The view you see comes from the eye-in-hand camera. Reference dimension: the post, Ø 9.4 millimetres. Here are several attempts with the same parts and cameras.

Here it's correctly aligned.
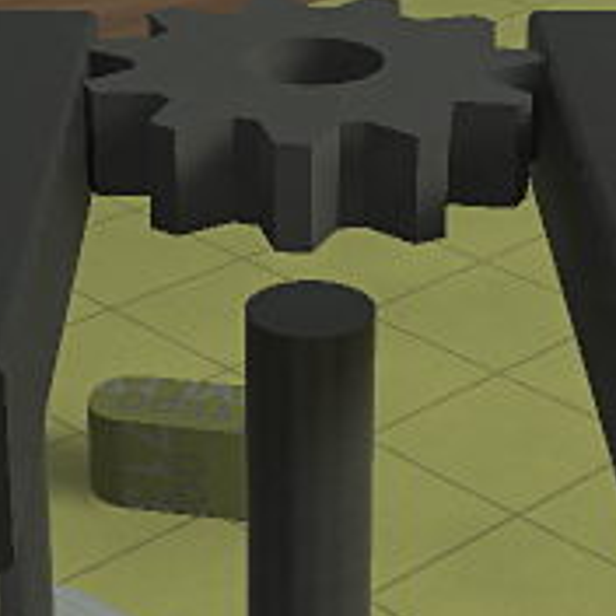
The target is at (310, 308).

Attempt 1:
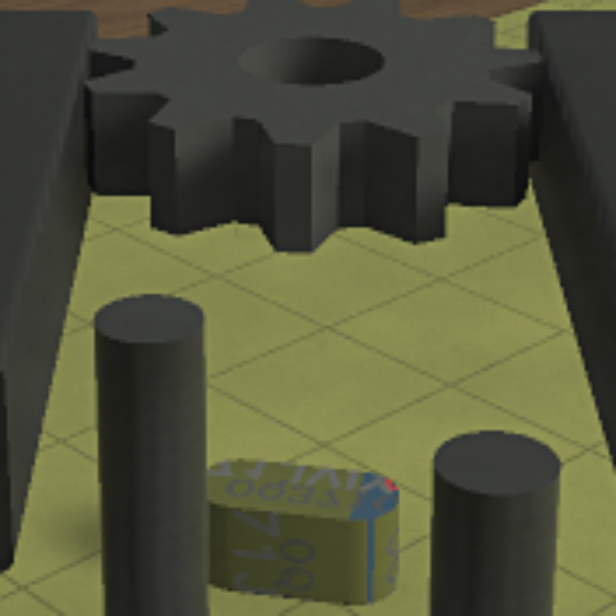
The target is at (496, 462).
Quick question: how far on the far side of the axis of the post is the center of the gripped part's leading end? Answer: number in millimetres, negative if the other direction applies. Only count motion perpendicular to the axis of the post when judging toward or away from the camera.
-1
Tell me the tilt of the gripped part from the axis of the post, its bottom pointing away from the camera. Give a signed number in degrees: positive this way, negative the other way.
0
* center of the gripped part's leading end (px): (311, 159)
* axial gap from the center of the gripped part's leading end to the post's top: 24 mm

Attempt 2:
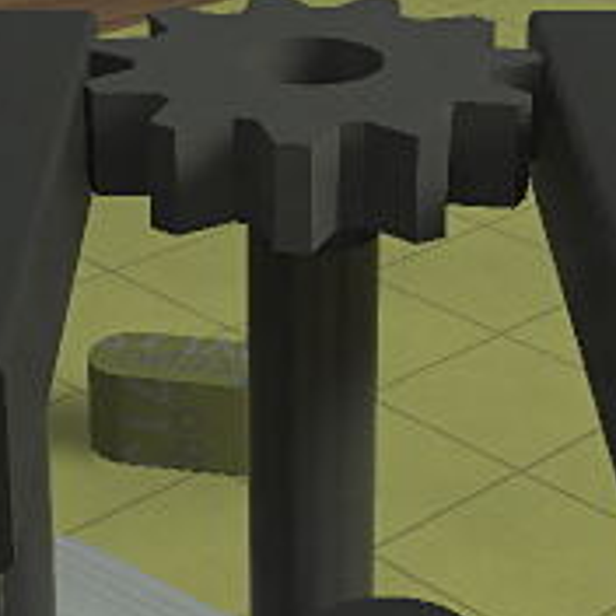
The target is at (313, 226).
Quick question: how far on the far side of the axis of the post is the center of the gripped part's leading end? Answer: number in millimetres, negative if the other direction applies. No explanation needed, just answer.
0
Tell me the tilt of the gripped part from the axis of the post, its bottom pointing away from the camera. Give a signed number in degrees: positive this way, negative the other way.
0
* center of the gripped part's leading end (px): (311, 159)
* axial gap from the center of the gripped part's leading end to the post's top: 5 mm

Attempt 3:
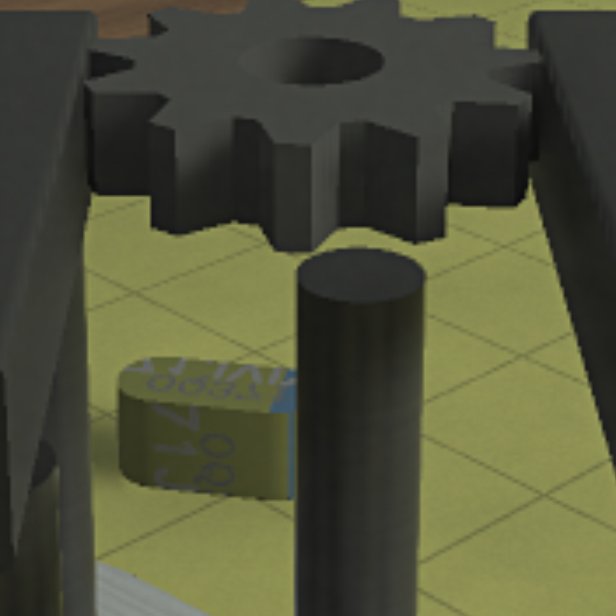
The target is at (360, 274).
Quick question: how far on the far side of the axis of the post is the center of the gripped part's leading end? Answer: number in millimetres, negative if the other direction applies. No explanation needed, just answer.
-2
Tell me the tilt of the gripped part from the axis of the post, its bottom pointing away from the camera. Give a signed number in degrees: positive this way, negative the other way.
0
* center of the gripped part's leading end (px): (311, 159)
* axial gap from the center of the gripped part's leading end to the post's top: 10 mm

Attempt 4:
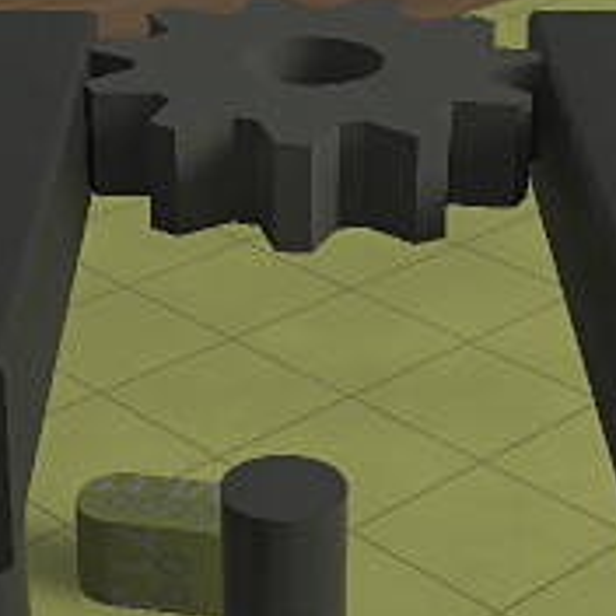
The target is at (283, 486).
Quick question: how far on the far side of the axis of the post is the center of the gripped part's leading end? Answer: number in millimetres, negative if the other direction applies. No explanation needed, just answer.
+2
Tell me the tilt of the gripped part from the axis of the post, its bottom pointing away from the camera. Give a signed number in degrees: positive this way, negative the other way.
0
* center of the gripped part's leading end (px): (311, 159)
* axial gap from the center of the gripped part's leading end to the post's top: 25 mm

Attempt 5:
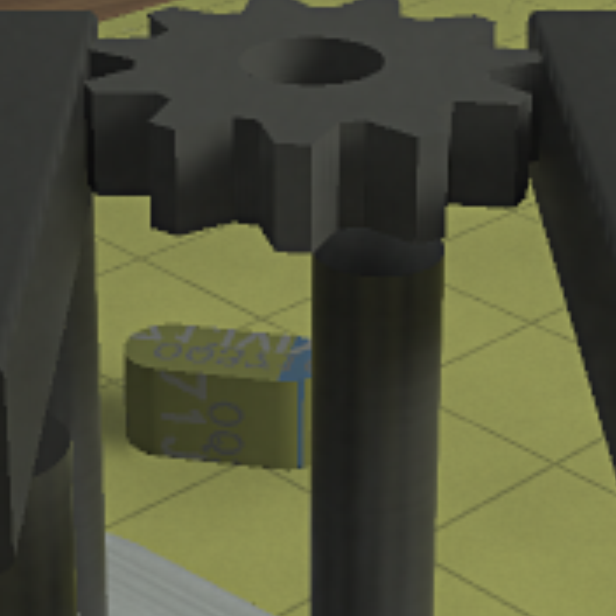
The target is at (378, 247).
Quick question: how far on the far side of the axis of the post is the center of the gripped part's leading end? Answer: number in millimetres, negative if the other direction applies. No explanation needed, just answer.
0
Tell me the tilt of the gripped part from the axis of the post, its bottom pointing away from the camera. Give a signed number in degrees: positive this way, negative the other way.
-1
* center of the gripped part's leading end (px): (311, 159)
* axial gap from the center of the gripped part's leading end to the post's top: 7 mm

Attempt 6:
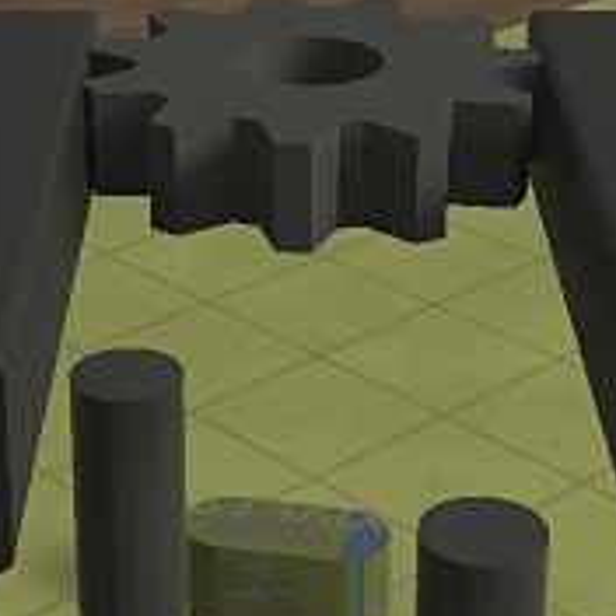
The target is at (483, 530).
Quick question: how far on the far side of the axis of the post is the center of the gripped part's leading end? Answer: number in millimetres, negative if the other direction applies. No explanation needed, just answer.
+6
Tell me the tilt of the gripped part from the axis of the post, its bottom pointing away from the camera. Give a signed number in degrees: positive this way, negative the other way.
0
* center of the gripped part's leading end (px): (311, 159)
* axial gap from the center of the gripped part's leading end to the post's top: 26 mm

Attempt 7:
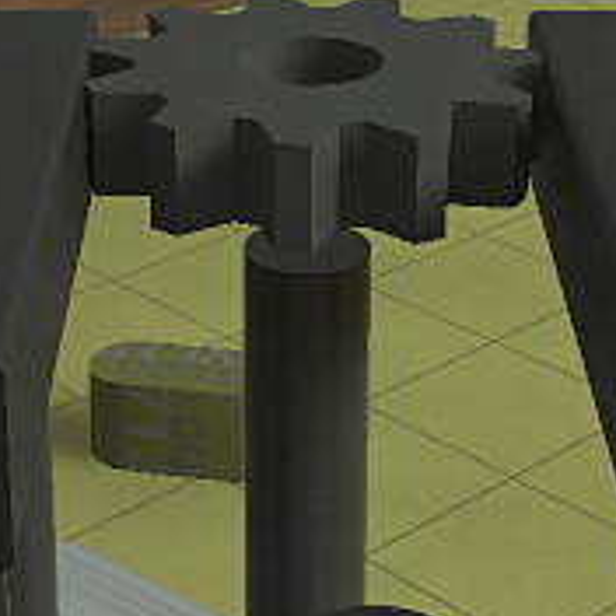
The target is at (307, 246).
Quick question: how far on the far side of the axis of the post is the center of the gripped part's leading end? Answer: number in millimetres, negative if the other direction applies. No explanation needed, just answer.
-5
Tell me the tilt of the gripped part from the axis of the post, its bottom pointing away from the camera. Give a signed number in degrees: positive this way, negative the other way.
0
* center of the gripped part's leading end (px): (311, 159)
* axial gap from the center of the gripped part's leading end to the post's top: 9 mm
